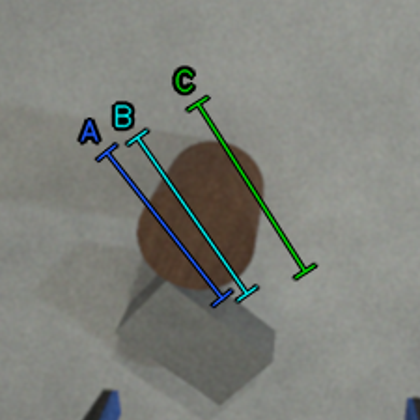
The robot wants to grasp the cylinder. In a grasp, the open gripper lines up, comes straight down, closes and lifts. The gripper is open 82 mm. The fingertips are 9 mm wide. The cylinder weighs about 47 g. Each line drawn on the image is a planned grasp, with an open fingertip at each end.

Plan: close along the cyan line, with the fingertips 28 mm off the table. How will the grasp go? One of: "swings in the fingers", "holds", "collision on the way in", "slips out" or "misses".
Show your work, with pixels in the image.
Open fingertips: (137, 137) and (246, 293)
Way in: clear.
The fingers overlap it by 22 mm from their tips.
Width at the pads: 44 mm
Once gripped, the pads press on it head-on.
Weight: about 47 g
Center of mass: (206, 210), 5 mm horizontally from the middle of where it's gripped
The pads can hold that.
Answer: holds
